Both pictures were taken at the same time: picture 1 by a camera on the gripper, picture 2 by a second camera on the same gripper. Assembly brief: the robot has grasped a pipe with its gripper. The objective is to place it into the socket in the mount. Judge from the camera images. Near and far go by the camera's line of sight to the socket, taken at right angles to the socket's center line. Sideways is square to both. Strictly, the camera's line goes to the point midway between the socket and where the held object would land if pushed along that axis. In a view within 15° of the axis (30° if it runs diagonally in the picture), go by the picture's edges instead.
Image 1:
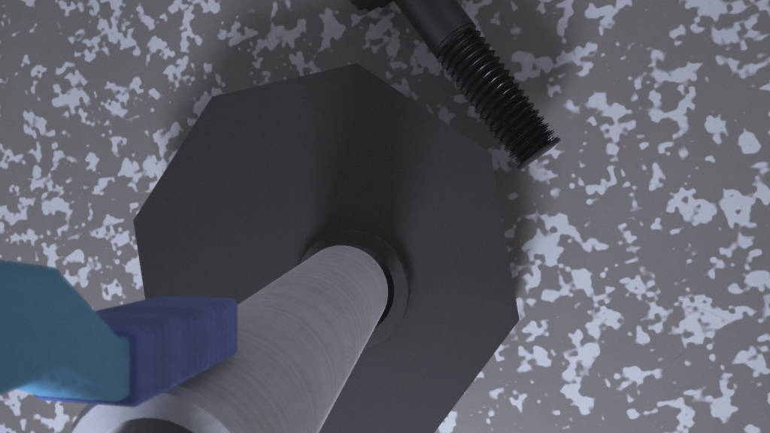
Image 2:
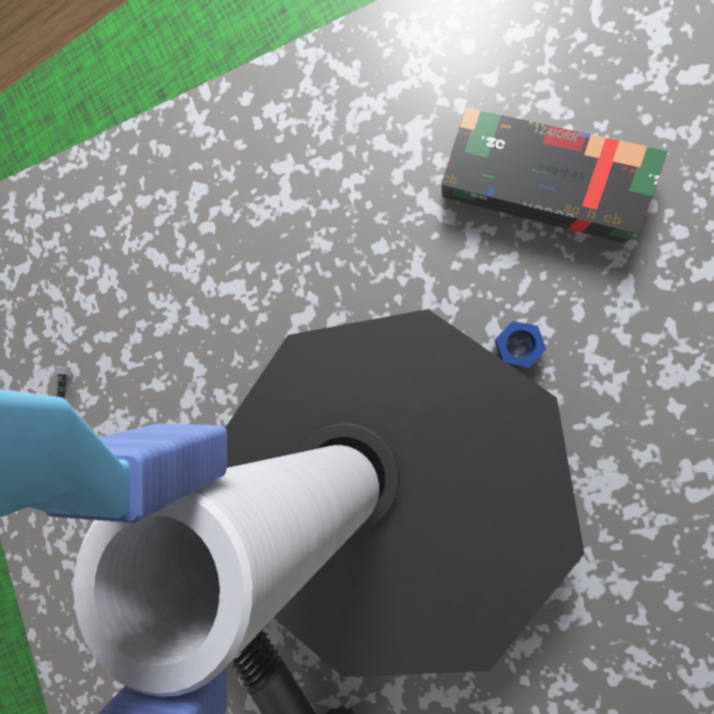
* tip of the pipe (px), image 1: [342, 290]
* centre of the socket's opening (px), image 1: [349, 290]
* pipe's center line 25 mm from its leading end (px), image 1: [324, 310]
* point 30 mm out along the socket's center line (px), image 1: [327, 301]
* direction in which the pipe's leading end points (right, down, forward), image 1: [0.16, -0.13, 0.98]
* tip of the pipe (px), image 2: [338, 487]
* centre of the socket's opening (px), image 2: [344, 477]
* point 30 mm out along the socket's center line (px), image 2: [327, 497]
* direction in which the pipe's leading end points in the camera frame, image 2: [0.22, 0.13, 0.97]
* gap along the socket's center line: 11 mm
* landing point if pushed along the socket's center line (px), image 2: [344, 480]
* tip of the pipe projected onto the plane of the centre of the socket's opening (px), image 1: [350, 286]

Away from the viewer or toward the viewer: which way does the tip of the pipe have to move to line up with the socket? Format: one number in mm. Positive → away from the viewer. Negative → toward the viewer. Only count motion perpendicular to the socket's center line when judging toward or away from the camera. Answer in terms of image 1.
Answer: 1

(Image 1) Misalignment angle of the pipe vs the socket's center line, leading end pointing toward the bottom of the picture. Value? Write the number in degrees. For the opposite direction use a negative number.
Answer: -7.2

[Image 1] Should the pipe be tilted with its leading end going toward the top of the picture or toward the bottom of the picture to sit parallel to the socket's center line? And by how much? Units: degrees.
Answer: down, 7.2°

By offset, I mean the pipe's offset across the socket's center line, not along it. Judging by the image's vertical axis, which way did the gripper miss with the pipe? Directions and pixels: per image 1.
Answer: Up

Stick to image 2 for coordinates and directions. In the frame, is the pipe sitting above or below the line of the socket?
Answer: Below

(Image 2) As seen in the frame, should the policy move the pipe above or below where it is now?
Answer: Above
